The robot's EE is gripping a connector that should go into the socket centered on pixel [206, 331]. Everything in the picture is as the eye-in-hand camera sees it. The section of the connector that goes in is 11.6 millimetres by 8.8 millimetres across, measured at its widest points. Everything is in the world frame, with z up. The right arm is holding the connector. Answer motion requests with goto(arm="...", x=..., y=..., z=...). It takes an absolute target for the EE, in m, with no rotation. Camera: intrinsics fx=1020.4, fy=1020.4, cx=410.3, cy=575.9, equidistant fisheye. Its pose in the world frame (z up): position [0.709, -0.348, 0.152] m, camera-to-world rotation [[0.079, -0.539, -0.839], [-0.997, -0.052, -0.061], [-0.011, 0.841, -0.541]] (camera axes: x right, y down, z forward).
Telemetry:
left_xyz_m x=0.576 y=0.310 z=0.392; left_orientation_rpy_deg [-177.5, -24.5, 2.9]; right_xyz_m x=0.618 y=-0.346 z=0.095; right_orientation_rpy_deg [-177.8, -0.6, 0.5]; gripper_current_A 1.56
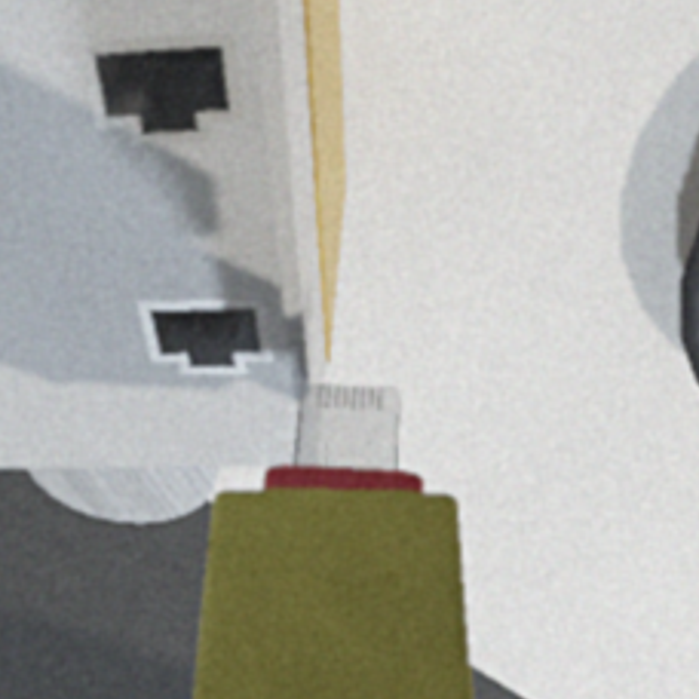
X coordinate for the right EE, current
0.618
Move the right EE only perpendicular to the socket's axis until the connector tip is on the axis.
goto(arm="right", x=0.626, y=-0.329, z=0.095)
